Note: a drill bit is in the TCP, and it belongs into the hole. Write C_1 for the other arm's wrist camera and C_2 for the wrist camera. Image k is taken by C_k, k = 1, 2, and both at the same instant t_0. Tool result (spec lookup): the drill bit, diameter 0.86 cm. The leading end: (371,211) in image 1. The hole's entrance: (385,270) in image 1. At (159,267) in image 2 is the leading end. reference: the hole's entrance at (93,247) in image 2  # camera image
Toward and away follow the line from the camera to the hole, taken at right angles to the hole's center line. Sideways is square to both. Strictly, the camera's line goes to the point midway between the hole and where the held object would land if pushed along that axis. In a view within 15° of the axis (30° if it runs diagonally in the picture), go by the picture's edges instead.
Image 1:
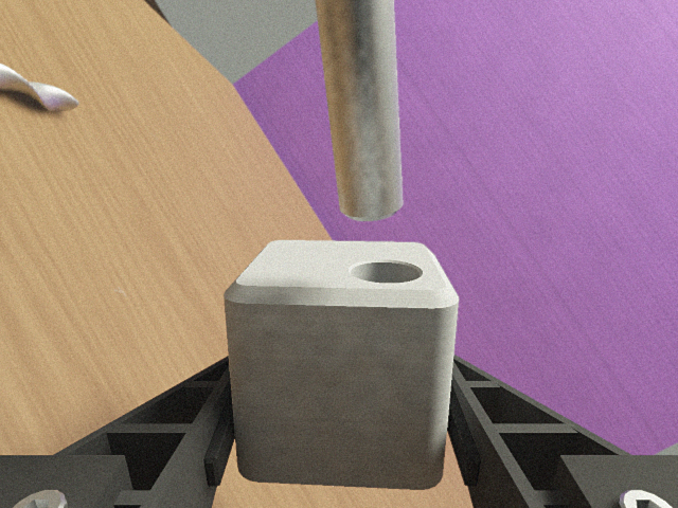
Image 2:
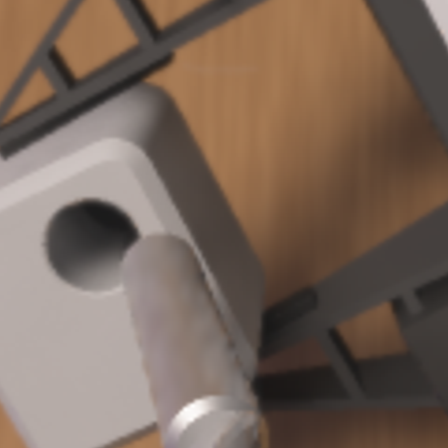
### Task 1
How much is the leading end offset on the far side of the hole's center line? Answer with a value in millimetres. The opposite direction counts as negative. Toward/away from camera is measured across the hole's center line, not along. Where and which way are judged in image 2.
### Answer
-4.9

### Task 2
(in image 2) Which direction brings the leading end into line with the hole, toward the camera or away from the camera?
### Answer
away

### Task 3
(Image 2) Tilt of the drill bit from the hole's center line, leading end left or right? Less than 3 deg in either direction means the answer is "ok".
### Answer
left

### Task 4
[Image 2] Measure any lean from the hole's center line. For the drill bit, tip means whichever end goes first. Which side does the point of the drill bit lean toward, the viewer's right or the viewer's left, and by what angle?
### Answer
The viewer's left, 11.4°
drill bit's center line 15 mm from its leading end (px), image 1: (362,95)
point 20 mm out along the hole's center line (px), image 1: (389,145)
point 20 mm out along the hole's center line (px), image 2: (65,307)
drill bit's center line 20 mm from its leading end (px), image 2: (181,335)
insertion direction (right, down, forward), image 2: [0.01, -0.34, 0.94]
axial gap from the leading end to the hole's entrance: 11.4 mm
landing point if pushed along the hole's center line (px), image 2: (169,236)
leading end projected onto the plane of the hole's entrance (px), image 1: (369,289)

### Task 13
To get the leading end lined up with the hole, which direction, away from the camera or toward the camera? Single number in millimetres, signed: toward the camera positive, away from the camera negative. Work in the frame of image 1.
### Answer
-8.8

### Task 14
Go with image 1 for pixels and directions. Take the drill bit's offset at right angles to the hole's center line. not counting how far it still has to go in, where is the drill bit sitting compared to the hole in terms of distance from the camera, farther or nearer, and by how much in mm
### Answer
nearer, 8.8 mm
